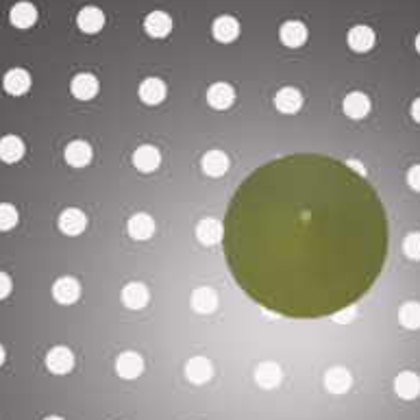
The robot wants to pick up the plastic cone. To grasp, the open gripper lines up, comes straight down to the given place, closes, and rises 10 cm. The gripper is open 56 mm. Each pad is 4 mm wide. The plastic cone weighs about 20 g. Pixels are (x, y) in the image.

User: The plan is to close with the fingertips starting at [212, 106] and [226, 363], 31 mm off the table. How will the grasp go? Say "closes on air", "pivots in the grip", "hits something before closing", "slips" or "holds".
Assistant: closes on air
